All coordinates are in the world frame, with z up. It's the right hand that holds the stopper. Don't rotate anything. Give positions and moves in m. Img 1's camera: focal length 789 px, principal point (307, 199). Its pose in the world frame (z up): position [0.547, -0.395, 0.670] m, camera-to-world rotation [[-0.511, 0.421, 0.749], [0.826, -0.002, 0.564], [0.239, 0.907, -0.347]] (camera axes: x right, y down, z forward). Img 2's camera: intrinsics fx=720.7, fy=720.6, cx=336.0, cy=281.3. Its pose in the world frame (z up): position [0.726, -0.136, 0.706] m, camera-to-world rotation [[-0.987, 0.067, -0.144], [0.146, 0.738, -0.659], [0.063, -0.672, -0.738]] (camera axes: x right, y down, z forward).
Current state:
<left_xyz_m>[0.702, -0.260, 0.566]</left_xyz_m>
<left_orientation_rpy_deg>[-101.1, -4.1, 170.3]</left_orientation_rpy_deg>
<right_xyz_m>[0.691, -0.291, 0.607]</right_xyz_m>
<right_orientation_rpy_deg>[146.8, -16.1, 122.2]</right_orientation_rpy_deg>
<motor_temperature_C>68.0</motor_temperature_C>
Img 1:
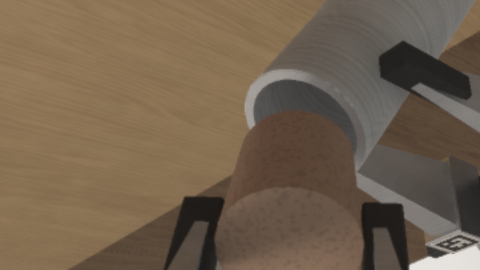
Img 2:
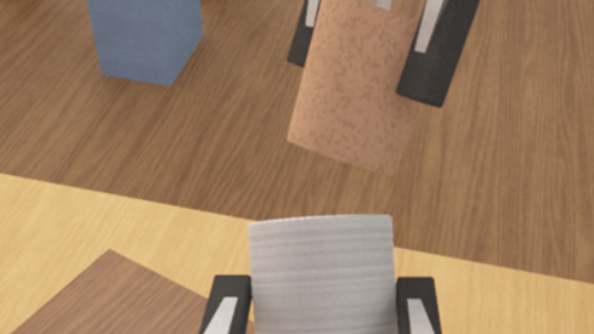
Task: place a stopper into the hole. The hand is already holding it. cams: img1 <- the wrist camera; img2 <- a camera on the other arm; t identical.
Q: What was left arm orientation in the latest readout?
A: [-101.1, -4.1, 170.3]
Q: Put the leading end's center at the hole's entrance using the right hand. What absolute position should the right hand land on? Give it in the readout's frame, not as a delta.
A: [0.697, -0.281, 0.594]
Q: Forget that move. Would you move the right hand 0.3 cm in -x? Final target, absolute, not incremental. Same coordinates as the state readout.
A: [0.688, -0.291, 0.607]
